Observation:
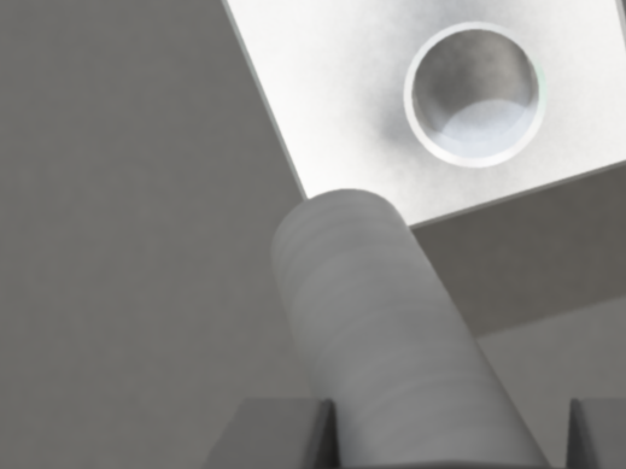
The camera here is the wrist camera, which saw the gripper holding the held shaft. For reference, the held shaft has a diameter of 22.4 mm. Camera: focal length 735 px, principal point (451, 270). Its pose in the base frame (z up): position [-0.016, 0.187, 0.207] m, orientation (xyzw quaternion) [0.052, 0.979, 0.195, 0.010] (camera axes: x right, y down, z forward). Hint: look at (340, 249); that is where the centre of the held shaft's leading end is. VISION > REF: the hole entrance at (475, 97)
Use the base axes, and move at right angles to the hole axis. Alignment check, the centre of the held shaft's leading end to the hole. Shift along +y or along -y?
-y

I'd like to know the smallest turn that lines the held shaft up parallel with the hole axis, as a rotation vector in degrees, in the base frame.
[16, 19, 0]

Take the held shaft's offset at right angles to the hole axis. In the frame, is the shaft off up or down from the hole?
down

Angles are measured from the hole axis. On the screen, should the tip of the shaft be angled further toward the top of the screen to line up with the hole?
No

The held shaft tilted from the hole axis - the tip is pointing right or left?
left

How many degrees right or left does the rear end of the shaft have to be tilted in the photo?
20.6° left.

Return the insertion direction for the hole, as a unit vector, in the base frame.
[0.00, 0.00, -1.00]

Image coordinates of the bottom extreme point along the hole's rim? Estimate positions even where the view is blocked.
(474, 160)

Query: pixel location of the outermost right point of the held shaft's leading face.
(406, 235)

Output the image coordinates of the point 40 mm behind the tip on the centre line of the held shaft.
(420, 428)

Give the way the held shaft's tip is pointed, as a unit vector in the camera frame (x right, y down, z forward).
[-0.35, -0.56, 0.75]

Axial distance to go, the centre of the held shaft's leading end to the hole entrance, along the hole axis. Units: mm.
Can't tell exactly from nearly end-on: about 39 to 56 mm. A look from the side would settle it.

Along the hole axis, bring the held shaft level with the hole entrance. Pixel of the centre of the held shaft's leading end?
(369, 175)

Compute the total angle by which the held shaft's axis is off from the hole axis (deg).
25.0°
